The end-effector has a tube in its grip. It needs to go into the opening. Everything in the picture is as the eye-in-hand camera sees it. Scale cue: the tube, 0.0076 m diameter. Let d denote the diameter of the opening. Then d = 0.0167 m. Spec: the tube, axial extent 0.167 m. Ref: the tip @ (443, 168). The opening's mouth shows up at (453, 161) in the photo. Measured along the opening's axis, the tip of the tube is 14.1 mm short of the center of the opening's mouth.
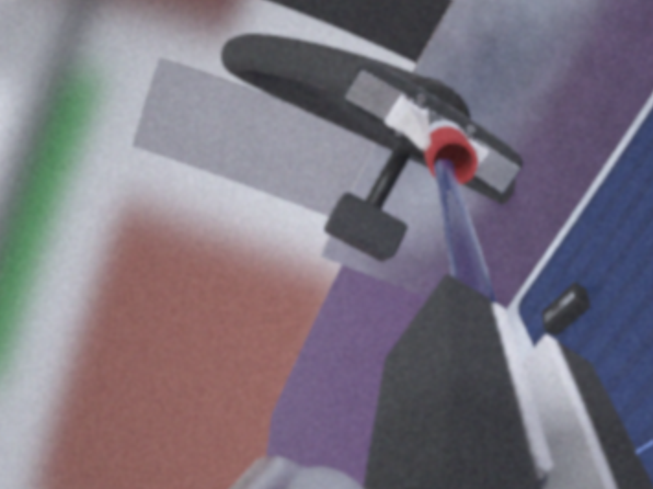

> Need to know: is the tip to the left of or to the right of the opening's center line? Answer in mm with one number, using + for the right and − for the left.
-5
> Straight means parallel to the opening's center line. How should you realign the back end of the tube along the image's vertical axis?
Tilt it down
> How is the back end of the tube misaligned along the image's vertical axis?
Tilted up
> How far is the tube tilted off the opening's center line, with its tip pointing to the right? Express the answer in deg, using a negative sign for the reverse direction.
2
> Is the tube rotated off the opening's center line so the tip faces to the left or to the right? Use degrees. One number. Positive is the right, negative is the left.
2
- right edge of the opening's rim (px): (472, 162)
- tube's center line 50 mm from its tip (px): (451, 201)
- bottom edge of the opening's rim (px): (452, 180)
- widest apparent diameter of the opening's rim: 39 px
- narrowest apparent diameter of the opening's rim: 37 px
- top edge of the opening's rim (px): (453, 142)
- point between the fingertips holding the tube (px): (491, 362)
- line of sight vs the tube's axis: 12°
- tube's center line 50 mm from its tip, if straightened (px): (457, 206)
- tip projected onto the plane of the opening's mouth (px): (440, 160)
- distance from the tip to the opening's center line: 5 mm
